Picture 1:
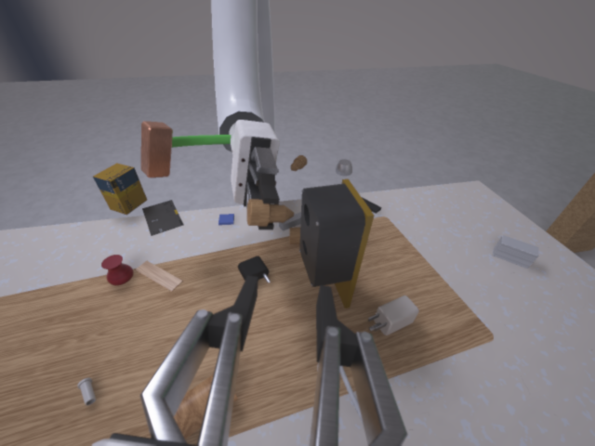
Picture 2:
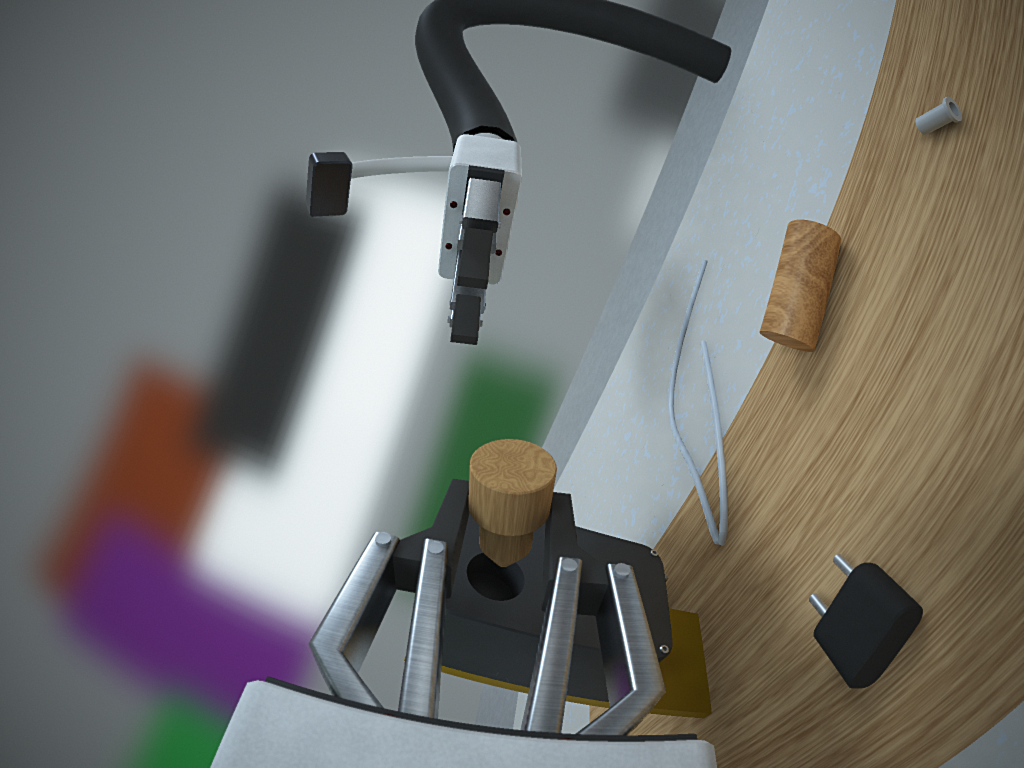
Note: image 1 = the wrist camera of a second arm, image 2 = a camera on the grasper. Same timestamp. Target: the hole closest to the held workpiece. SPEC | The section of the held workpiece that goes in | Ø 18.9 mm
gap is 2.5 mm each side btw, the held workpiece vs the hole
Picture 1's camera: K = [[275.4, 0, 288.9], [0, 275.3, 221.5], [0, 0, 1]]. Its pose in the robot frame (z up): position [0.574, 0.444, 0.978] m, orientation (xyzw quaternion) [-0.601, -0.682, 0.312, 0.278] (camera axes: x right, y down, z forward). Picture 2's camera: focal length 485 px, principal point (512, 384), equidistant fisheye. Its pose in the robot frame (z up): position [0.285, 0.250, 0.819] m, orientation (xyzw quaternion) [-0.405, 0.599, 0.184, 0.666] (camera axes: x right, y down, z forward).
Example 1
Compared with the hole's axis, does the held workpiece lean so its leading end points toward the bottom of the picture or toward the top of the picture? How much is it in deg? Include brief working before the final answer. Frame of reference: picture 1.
Leading end at (293, 214)
30 mm back along its center line: (265, 213)
If it were straight, that would be at (265, 218)
The difference has a component of 4.8 px toward the top of the picture
At about 0.96 px/mm, that's 4.8 / 0.96 = 5.0 mm
Its rear end leans asin(5.0 / 30) = 10° that way, so its leading end points toward the bottom of the picture
Final answer: down, 10°
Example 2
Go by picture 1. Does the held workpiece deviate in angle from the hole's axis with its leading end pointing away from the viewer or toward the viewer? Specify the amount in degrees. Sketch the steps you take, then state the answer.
If it were straight, the held workpiece would be seen about 79° from end-on
It's seen about 71° from end-on
Its rear end leans 79 - 71 = 8° toward the viewer, so its leading end points away from the viewer
Final answer: away, 8°
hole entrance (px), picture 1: (306, 215)
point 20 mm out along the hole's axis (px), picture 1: (288, 217)
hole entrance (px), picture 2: (496, 575)
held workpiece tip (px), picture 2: (503, 562)
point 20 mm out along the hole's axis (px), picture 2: (510, 545)
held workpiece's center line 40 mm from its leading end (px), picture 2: (511, 482)
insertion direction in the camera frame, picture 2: [-0.30, 0.81, 0.50]
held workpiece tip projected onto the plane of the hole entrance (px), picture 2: (493, 582)
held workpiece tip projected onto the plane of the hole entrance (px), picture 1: (305, 212)
